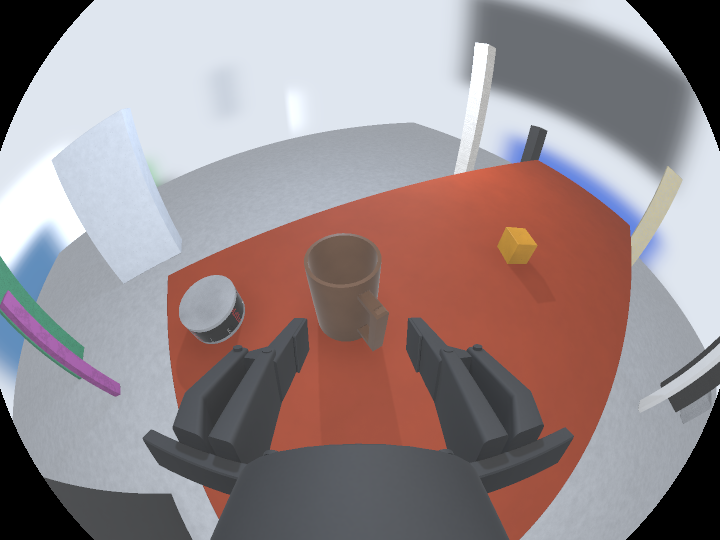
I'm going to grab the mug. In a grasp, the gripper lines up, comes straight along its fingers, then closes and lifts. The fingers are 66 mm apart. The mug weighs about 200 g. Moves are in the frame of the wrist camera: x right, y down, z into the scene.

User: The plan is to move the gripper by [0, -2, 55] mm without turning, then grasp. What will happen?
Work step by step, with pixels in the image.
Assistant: Open fingertips: [320, 315] and [394, 315]
Their height above the table: 64 mm
Way in: clear.
The fingers overlap it by 25 mm from their tips.
Width at the pads: 47 mm
Once gripped, the pads press on it head-on.
Weight: about 200 g
Center of mass: [348, 298]
The pads can hold that.
Answer: It's held firmly, and lifts cleanly.

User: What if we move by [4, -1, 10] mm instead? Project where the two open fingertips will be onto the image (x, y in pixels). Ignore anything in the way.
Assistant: [316, 329] and [409, 328]

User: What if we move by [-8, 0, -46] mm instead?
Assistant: [274, 357] and [409, 359]

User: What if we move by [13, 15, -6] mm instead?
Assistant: [326, 358] and [425, 356]

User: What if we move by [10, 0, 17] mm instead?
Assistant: [326, 328] and [415, 327]

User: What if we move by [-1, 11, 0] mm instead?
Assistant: [307, 349] and [404, 349]

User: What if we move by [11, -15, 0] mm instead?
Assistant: [323, 312] and [423, 311]

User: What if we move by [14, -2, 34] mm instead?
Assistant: [334, 321] and [415, 320]

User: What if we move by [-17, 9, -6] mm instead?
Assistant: [282, 347] and [382, 349]
